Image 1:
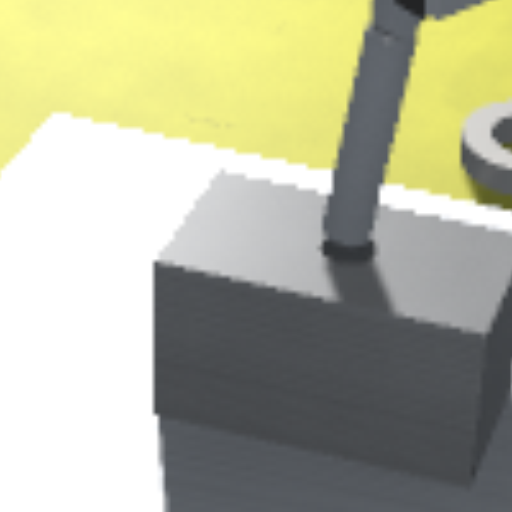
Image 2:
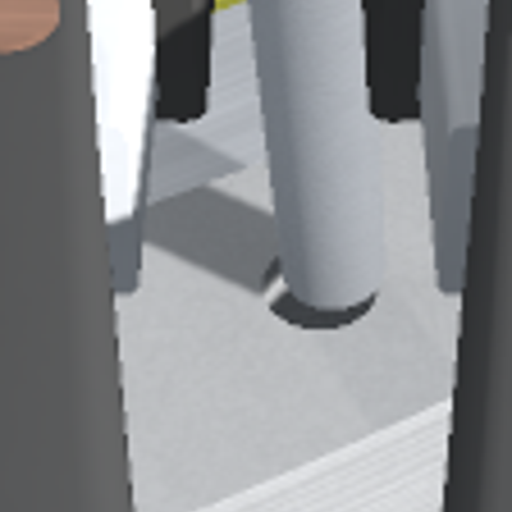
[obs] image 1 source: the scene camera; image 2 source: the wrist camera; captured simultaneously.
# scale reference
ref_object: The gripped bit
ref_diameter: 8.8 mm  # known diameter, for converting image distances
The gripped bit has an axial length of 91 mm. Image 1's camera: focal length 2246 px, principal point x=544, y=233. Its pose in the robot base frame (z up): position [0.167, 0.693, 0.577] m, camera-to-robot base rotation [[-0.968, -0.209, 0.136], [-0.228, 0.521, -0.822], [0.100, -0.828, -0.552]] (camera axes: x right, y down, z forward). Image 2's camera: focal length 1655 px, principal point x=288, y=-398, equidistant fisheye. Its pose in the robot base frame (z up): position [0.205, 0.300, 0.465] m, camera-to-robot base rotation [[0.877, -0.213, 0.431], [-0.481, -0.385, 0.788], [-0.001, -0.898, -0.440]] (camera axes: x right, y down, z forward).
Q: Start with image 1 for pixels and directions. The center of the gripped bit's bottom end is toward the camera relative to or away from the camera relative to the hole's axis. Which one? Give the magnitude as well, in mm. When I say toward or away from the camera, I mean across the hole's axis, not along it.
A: away, 0.9 mm
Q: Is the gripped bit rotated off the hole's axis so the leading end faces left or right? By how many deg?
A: left, 8°
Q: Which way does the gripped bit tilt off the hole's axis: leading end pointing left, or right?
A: left
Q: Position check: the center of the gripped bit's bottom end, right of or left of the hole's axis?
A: left
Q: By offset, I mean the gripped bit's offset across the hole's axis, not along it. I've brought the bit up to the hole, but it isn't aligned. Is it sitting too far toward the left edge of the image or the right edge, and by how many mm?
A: The left edge, 0.8 mm
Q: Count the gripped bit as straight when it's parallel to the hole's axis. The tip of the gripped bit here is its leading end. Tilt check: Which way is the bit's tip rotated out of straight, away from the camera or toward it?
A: The tip is rotated 3° toward the camera.
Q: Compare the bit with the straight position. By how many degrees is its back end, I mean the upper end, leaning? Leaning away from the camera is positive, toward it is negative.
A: +3°
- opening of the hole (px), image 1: x=349, y=248
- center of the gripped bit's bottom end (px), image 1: x=345, y=236
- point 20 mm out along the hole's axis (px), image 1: x=355, y=151
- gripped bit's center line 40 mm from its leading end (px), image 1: x=391, y=33
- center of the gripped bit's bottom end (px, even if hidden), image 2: x=334, y=271
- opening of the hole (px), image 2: x=319, y=286
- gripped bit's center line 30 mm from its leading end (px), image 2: x=314, y=43
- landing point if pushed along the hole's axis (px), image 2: x=333, y=286
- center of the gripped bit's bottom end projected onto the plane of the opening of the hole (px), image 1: x=344, y=245
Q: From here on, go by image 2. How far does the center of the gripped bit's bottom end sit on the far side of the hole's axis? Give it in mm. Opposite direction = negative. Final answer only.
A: 0.0
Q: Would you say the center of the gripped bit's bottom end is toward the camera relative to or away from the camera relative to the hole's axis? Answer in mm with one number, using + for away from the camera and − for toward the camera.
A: 0.0
